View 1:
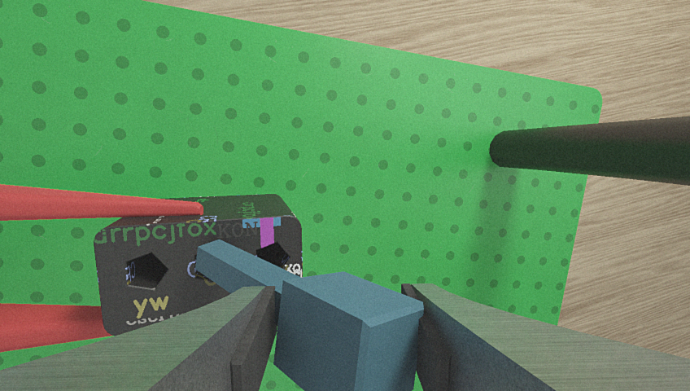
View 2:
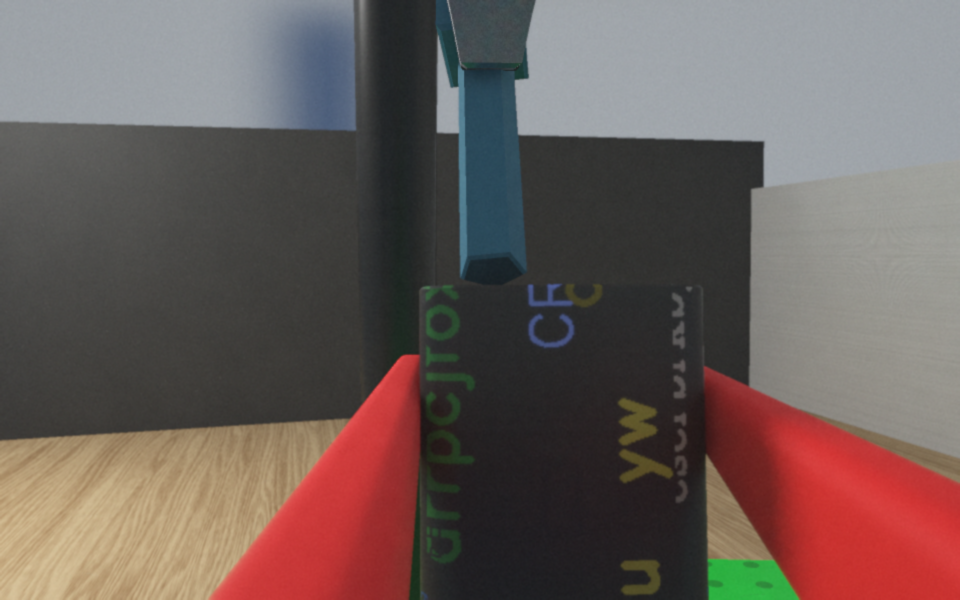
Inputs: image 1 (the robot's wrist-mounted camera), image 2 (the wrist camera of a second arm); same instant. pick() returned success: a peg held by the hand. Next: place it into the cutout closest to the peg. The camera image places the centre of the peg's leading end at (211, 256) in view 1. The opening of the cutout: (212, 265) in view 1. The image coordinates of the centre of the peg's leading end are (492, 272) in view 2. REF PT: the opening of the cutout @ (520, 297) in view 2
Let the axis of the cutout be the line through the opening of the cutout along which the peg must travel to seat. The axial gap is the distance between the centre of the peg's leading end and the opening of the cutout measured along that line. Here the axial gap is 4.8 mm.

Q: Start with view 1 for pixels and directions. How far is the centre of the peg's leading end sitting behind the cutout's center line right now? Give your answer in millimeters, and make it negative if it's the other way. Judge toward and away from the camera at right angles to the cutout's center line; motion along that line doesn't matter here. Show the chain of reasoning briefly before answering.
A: View 1: tip at (211, 256), cutout at (212, 265)
View 2: tip at (492, 272), cutout at (520, 297)
Let g be the gap along the axis, d the offset away from view 1's camera, and s the offset to the right in view 1
s ≈ -1.2 mm
In view 1 it looks -3.1 mm out along the axis: 0.34 g + 0.94 d + 0.01 s = -3.1
In view 2 it looks 4.8 mm out along the axis: 1.0 g + 0.01 d - 0.05 s = 4.8
Solving: g = 4.8 mm, d = -5.0 mm
Final answer: -5.0

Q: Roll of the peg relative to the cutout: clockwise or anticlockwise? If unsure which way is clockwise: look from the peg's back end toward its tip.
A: Clockwise

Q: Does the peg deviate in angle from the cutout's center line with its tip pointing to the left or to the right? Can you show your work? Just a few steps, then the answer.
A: Tip at (211, 256)
50 mm back along its center line: (292, 303)
If it were straight, that would be at (190, 329)
The difference has a component of 95.2 px to the right
At about 4.36 px/mm, that's 95.2 / 4.36 = 21.8 mm
Its back end leans asin(21.8 / 50) = 26° that way, so its tip points to the left
Final answer: Left

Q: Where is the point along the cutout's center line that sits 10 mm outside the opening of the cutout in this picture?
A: (209, 275)

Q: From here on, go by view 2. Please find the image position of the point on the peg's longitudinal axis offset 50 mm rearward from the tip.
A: (485, 77)

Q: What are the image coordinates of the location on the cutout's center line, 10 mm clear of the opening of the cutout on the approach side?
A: (519, 243)

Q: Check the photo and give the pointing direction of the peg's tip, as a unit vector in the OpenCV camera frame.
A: [0.02, 0.87, -0.50]

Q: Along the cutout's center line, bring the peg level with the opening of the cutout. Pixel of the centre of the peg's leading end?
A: (492, 297)

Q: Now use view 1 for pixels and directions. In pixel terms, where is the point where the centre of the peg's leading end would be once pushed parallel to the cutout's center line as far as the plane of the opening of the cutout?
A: (212, 252)
